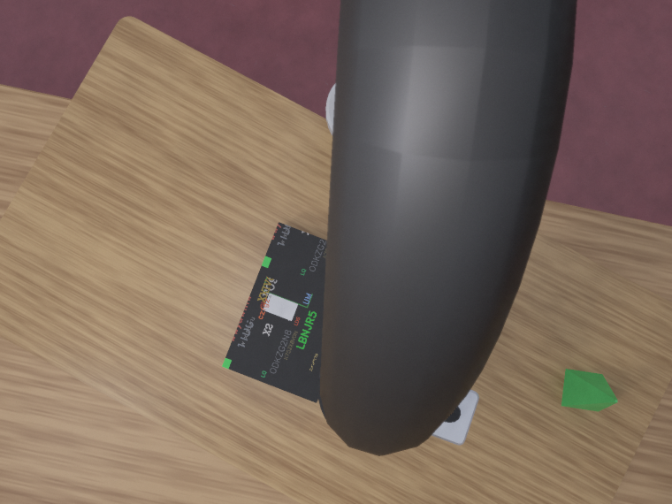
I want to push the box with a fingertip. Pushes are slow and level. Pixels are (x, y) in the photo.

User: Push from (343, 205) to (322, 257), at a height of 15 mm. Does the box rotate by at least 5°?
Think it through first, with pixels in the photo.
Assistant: In the photo, it goes mostly down.
The center of mass is at (298, 311).
The push's line passes through the center of mass.
Pushing down, through the center of mass, slides it with almost no turn.
Answer: No.
